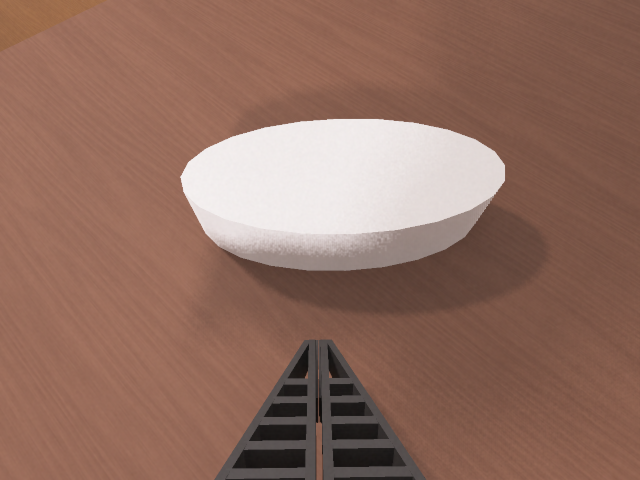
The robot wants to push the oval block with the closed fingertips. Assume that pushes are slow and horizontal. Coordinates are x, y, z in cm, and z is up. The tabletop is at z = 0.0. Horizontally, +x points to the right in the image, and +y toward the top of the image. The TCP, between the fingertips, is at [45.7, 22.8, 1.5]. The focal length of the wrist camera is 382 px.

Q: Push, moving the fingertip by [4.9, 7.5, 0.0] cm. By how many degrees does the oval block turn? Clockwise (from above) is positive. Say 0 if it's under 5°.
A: -30
